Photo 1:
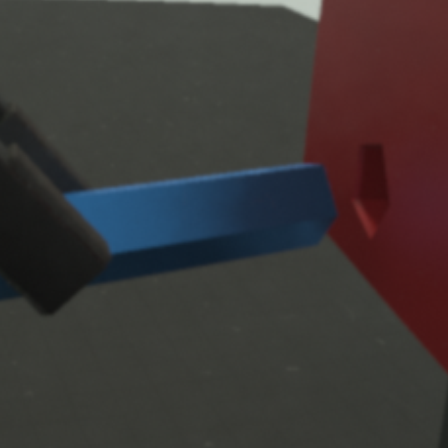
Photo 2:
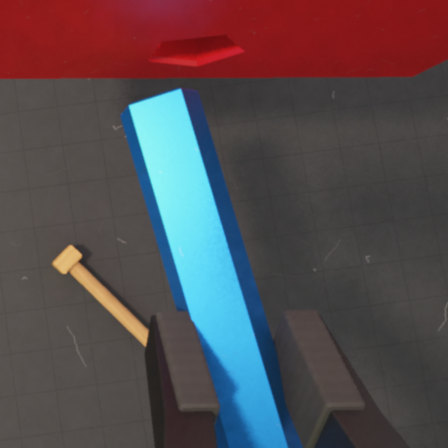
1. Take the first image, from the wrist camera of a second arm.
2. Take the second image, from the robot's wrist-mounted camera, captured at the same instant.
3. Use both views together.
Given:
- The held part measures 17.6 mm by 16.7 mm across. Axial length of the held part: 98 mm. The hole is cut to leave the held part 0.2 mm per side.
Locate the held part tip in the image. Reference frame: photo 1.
(314, 200)
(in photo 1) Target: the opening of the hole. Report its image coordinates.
(370, 186)
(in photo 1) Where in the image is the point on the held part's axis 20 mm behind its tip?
(228, 213)
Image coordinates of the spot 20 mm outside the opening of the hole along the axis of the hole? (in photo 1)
(274, 187)
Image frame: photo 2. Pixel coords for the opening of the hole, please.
(194, 51)
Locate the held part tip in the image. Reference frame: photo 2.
(156, 99)
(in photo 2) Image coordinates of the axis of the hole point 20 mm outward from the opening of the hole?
(198, 145)
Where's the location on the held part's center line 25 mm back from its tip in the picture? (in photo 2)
(189, 210)
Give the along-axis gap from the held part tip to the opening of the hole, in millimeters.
9 mm
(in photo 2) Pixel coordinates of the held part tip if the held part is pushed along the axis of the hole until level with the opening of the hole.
(155, 60)
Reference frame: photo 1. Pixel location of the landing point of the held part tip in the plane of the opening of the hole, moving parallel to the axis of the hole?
(355, 200)
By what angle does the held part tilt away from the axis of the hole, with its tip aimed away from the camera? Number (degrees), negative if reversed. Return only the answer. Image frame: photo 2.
-5.9
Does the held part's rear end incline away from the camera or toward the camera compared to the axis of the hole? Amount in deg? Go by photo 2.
Away, 5.9°
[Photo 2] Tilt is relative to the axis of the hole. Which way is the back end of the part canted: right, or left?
It's canted right.
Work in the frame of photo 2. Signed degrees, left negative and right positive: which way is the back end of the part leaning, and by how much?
+14.1°
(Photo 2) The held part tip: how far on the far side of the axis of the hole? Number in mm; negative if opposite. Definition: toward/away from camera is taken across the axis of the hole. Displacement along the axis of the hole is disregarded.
3
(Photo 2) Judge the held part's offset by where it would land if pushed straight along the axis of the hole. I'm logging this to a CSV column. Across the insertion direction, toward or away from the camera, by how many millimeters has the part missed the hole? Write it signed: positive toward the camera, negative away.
-3
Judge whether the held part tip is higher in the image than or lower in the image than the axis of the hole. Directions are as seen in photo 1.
Lower
